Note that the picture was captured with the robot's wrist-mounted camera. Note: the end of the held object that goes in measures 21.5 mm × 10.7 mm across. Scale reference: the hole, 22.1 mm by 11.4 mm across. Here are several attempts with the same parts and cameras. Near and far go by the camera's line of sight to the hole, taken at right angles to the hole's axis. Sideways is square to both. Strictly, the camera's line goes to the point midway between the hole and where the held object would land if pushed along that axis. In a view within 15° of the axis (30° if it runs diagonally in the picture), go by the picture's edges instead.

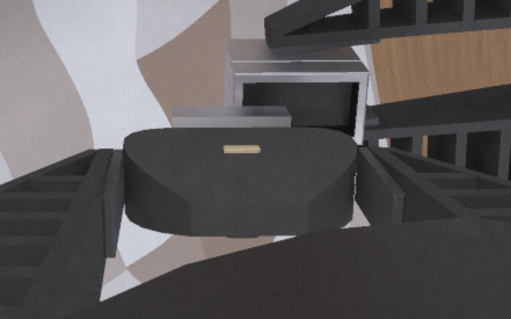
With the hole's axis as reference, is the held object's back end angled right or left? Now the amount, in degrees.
2.0° right
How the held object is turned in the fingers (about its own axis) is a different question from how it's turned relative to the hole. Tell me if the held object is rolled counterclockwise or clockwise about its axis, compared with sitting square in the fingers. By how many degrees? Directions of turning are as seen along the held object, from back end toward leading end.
0.0°
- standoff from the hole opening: 0.8 mm

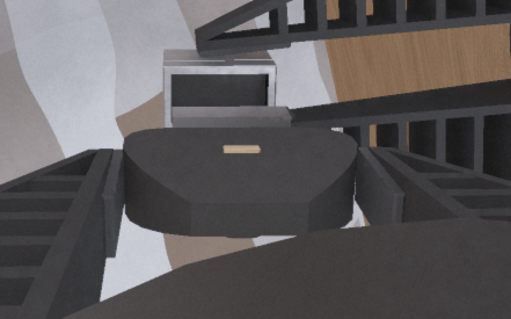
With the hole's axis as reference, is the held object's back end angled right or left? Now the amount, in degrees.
0.0°
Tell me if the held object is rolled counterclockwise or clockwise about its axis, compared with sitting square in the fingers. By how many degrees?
0.0°
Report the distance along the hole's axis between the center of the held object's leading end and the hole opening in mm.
Unclear when looking along the axis: probably 17 to 36 mm. A look from the side would settle it.

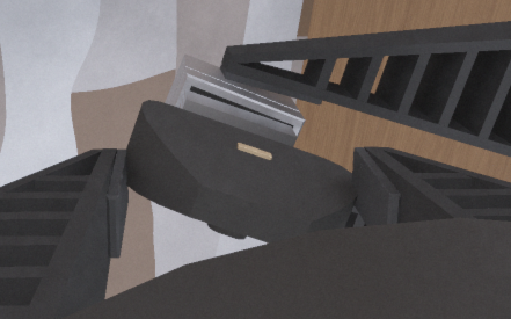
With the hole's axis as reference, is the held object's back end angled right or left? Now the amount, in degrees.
0.0°
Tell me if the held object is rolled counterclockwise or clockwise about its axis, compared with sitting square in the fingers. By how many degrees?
19.8° clockwise
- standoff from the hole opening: 5.8 mm

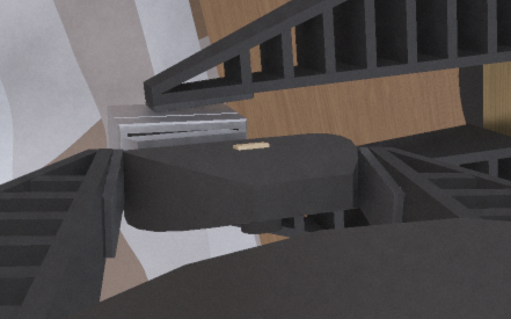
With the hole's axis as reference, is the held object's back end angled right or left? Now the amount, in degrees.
13.5° right
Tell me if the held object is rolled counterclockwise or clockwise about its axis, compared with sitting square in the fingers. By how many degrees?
2.1° counterclockwise
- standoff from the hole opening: 4.8 mm

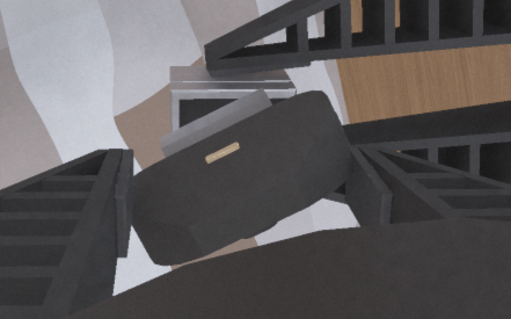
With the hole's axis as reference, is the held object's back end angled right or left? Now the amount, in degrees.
1.4° right
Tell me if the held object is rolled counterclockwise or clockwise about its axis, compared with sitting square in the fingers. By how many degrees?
26.4° counterclockwise
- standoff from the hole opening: 9.9 mm

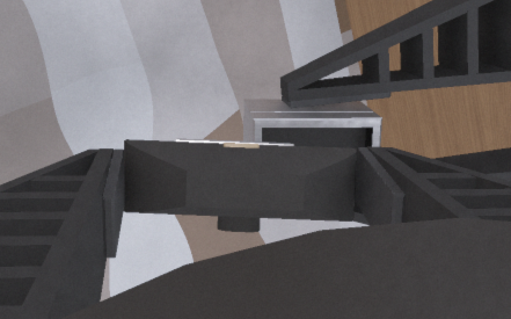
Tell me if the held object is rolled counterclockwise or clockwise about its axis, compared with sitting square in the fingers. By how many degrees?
2.5° clockwise
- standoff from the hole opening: 5.6 mm

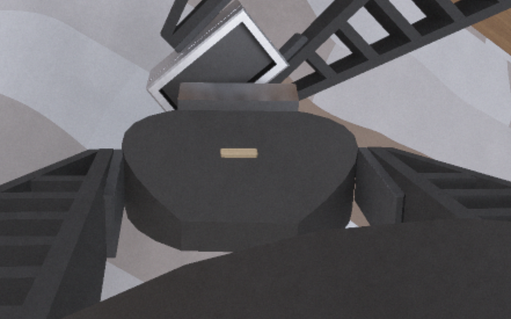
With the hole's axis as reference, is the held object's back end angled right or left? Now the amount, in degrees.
2.9° left
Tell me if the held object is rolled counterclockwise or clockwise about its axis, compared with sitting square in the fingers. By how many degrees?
0.5° counterclockwise
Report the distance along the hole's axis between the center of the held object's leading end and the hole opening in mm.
Unclear when looking along the axis: probably 1 to 18 mm. A look from the side would settle it.
